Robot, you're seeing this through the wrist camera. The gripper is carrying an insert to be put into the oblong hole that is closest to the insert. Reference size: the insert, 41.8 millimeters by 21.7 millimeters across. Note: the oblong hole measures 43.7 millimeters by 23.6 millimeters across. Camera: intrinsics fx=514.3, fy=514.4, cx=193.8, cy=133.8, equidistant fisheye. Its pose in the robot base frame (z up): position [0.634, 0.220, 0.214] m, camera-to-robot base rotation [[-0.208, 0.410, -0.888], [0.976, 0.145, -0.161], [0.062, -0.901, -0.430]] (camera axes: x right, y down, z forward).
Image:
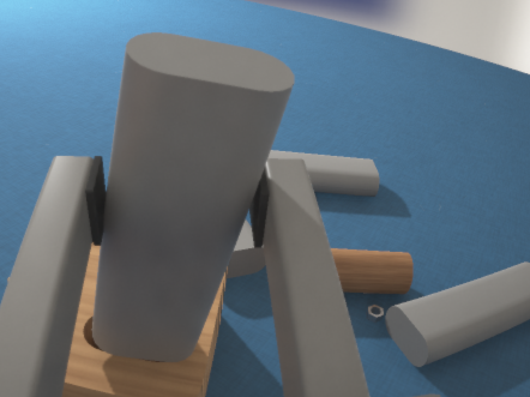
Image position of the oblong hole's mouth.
(135, 335)

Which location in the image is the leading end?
(144, 336)

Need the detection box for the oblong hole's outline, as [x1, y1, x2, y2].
[83, 310, 188, 362]

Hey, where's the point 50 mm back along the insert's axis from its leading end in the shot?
(163, 257)

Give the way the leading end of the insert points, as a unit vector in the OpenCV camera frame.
[-0.20, 0.80, 0.57]

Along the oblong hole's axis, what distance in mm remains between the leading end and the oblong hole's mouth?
3.9 mm

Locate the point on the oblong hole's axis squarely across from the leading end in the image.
(135, 329)

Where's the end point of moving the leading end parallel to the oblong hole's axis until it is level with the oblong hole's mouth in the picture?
(144, 342)

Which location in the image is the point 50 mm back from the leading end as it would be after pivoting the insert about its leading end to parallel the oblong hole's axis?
(144, 237)

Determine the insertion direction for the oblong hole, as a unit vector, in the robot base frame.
[0.00, 0.00, -1.00]

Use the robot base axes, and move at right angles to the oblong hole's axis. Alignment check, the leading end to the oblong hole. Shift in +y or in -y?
-y

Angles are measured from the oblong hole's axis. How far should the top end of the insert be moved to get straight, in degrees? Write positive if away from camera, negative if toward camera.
+10°

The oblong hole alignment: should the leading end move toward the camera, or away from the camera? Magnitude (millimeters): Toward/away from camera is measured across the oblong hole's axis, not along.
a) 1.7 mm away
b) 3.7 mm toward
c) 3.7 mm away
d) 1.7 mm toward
c

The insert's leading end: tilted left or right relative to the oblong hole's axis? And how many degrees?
Left, 7 degrees

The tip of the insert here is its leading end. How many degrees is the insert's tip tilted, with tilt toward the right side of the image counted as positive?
-7°

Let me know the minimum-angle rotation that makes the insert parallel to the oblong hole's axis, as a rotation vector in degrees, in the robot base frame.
[10, -8, 0]

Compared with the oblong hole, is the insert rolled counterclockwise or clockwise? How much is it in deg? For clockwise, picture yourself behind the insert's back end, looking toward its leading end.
Counterclockwise, 11 degrees

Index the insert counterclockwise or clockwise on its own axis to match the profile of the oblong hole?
Clockwise

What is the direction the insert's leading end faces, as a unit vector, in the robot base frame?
[-0.14, -0.17, -0.98]
